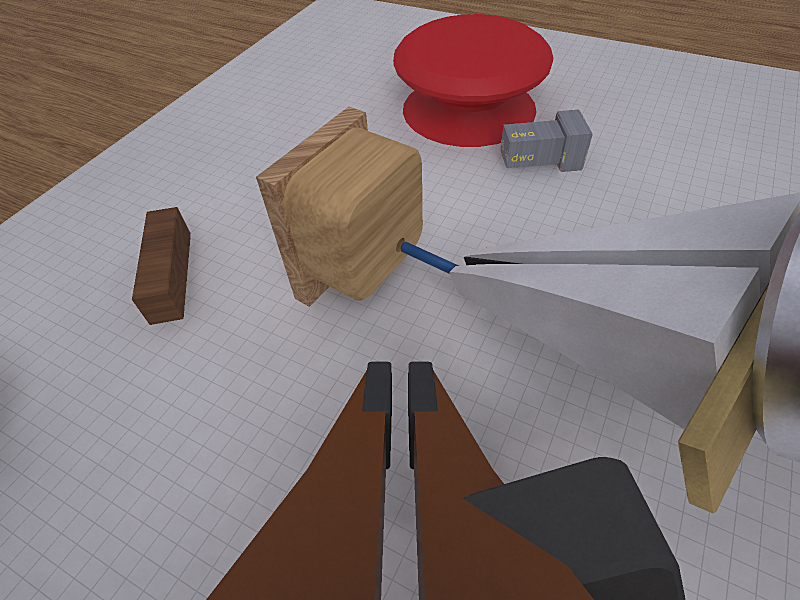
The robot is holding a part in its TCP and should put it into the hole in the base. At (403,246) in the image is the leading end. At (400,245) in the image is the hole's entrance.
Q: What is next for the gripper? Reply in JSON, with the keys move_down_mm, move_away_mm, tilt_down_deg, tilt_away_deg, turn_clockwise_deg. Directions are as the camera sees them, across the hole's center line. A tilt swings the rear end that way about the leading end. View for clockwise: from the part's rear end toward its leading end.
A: {"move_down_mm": 0.0, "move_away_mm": 0.0, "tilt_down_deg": 0, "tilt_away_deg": 0, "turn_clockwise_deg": 0}

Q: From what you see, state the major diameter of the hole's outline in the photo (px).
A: 15 px

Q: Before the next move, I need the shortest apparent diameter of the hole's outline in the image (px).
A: 7 px

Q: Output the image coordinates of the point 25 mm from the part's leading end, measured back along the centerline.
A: (450,268)

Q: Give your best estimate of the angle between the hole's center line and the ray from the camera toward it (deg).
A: 65°

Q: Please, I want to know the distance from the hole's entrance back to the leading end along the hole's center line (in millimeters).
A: 1.4 mm

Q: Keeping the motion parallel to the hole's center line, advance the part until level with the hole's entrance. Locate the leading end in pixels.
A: (400,245)

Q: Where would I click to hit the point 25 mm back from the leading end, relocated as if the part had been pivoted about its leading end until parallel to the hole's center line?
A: (450,268)
